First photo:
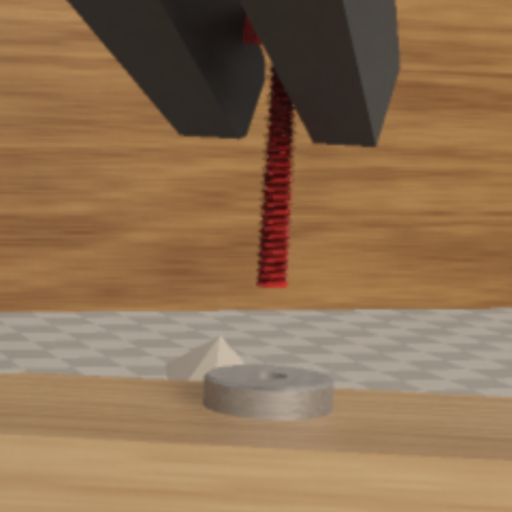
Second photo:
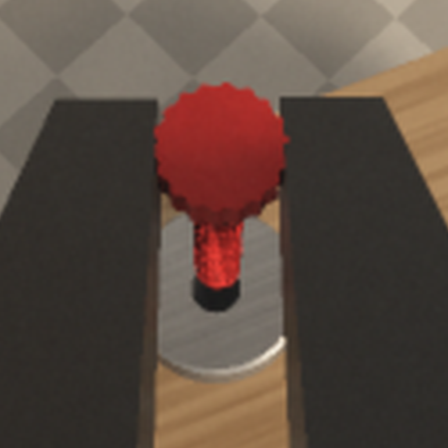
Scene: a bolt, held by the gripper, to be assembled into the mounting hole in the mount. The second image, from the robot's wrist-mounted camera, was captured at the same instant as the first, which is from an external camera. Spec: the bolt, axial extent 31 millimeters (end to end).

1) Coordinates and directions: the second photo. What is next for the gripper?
Shift the bolt 1.0 mm toward the top of the picture. Then slide it straight in.
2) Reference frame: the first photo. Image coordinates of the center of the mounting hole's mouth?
[269, 375]
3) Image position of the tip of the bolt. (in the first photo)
[271, 286]
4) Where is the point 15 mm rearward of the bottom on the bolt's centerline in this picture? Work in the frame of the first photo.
[278, 156]
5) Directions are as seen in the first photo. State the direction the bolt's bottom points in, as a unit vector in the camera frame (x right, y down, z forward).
[-0.05, 0.96, 0.27]
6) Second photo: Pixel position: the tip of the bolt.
[217, 266]
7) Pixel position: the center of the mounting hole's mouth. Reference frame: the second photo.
[215, 288]
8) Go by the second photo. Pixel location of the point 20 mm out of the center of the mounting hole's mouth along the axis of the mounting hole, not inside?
[217, 223]
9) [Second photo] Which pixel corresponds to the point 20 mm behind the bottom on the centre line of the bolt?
[219, 194]
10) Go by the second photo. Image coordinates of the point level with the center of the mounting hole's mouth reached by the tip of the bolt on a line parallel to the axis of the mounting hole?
[216, 298]
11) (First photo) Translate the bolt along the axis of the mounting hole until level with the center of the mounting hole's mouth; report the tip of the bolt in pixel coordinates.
[266, 376]
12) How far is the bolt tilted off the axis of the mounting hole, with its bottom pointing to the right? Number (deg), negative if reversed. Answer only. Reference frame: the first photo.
0
